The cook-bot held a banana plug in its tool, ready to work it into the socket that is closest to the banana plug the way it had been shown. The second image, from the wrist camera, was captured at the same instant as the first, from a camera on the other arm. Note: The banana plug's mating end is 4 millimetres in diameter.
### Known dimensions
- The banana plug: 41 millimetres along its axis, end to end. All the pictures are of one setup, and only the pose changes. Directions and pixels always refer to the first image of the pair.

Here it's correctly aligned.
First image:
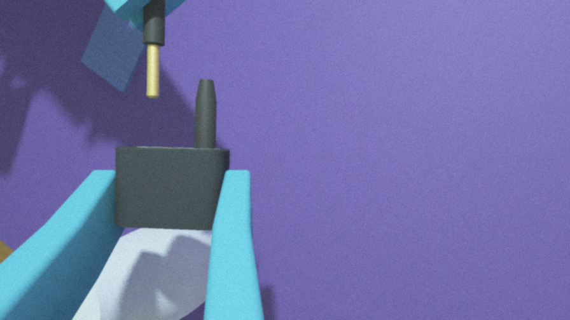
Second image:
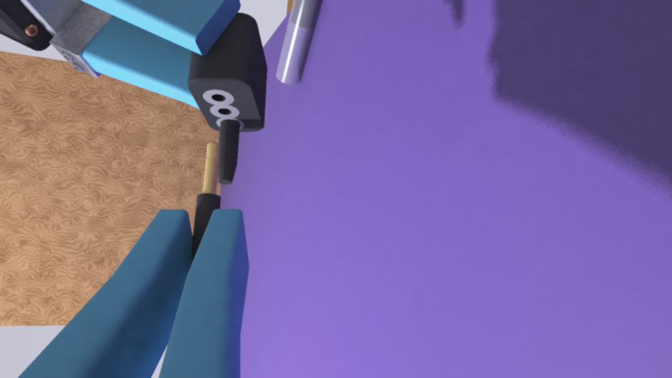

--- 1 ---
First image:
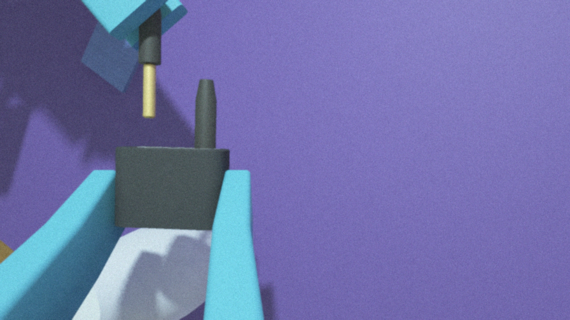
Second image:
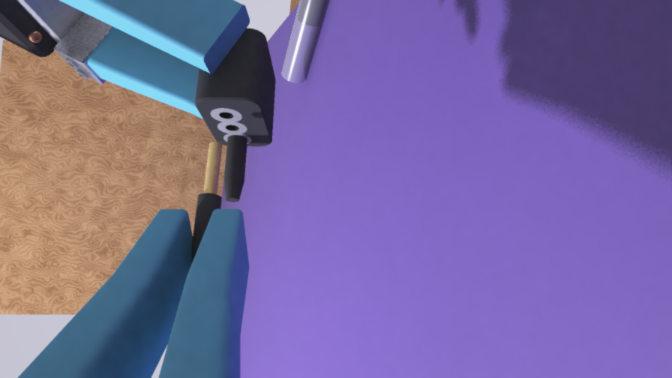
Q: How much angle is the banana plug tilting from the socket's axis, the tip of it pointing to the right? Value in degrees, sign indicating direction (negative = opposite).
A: 0
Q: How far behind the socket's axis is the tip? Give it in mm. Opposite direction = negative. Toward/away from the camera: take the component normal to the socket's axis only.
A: -2.1
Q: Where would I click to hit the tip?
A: (149, 118)
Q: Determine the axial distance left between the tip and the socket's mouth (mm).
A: 9.8
